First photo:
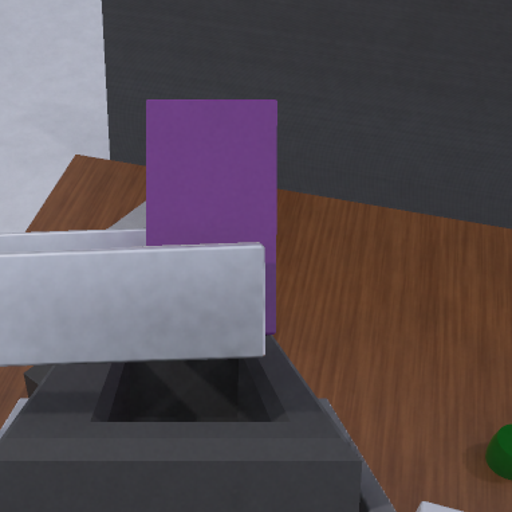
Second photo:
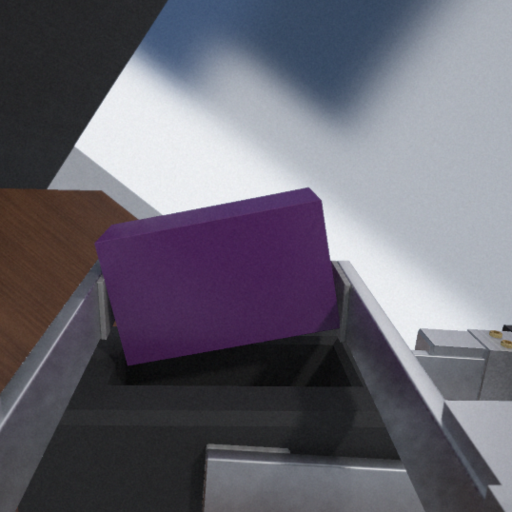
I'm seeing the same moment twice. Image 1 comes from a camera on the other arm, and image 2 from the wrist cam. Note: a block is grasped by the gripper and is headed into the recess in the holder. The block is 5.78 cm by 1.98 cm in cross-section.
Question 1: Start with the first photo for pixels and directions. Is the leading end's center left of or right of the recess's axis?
right
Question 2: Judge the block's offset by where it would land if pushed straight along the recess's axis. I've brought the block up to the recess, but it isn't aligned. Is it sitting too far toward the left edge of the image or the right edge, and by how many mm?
The right edge, 3.3 mm
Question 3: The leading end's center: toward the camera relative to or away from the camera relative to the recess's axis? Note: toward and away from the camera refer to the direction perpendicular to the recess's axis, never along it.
toward
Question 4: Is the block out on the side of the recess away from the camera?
No
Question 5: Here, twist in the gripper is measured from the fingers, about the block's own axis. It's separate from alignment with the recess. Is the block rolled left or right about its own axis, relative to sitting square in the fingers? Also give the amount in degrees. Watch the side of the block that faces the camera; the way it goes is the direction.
0°
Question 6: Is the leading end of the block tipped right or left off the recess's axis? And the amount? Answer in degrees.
0°
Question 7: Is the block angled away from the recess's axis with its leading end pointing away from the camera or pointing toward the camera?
toward
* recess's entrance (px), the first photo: (186, 369)
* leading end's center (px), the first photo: (203, 337)
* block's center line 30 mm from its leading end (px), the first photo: (204, 178)
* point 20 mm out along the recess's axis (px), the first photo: (186, 266)
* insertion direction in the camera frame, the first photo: [0.00, 0.97, 0.24]
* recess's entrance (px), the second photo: (229, 358)
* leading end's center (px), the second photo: (232, 332)
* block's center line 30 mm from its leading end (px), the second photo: (211, 231)
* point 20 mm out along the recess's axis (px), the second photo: (230, 291)
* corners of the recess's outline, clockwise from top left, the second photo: (124, 337), (333, 338), (353, 382), (105, 381)
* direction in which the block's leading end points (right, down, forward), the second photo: [0.19, 0.95, 0.26]
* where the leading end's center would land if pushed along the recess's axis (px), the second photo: (232, 352)
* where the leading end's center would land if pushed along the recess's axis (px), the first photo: (203, 370)
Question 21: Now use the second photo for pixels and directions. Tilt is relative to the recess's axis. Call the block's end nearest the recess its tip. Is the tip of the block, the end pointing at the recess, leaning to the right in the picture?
Yes
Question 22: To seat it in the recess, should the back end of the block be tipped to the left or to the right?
right
